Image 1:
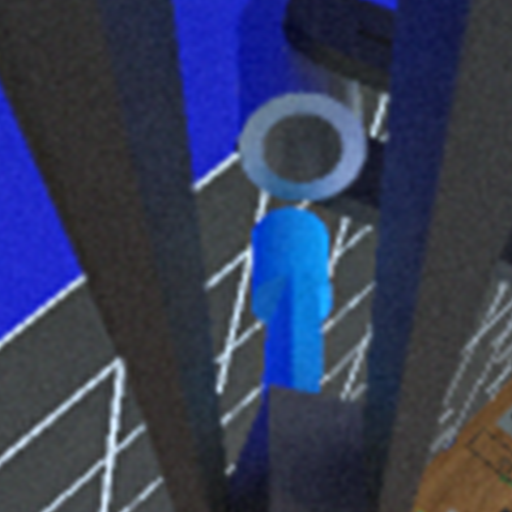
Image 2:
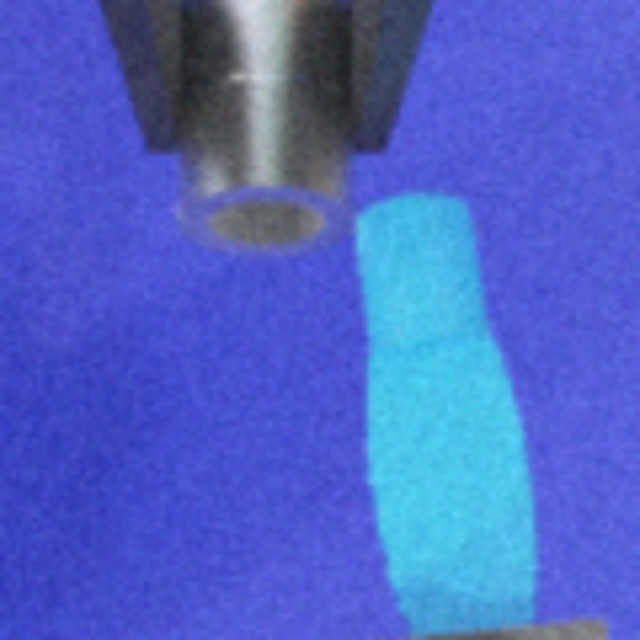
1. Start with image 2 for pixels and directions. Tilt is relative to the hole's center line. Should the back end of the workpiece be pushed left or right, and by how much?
Left, 5°

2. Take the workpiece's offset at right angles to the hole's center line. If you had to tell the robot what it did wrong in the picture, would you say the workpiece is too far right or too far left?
I'd say it's too far right.

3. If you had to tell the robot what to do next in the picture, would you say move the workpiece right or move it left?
I'd say move it left.

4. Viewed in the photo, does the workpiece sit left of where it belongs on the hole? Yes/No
No

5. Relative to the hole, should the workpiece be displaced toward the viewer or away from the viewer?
Away from the viewer

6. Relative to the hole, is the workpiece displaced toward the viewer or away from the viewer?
Toward the viewer
